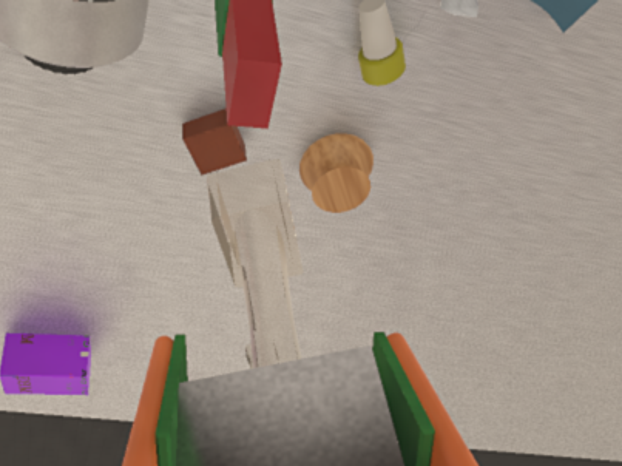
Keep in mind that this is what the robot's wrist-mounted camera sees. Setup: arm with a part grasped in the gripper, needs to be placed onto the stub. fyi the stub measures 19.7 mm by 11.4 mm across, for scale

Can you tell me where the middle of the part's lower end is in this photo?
(253,205)
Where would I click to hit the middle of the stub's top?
(253,95)
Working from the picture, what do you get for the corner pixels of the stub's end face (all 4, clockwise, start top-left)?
(238,59), (282,64), (268,129), (227,125)
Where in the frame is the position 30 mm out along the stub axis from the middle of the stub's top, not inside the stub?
(262,171)
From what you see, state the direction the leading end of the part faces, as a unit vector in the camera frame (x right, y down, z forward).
[-0.11, -0.86, 0.50]
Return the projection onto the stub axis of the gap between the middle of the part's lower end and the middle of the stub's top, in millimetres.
47.1
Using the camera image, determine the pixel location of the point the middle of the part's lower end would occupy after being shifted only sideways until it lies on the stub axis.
(268,222)
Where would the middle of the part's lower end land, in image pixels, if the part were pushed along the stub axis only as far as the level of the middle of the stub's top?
(240,77)
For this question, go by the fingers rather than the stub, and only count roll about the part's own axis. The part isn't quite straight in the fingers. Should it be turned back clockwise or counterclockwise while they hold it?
It should be turned back clockwise, 12 degrees.
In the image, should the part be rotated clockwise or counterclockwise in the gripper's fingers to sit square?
clockwise
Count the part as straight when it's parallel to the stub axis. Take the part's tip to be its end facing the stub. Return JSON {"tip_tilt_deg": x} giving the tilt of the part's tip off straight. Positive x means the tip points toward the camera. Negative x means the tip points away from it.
{"tip_tilt_deg": 3}
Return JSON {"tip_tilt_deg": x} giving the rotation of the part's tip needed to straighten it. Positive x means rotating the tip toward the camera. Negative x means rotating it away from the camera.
{"tip_tilt_deg": -3}
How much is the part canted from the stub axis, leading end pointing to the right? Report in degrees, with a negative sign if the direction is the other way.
-2
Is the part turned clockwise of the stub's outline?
No.
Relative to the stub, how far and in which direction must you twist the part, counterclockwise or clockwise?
Twist it 21° clockwise.
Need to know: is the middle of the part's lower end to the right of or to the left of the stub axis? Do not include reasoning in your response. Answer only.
left
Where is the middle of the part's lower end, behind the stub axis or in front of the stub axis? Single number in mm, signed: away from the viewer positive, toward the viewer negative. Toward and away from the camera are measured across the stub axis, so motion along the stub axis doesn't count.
-5.8
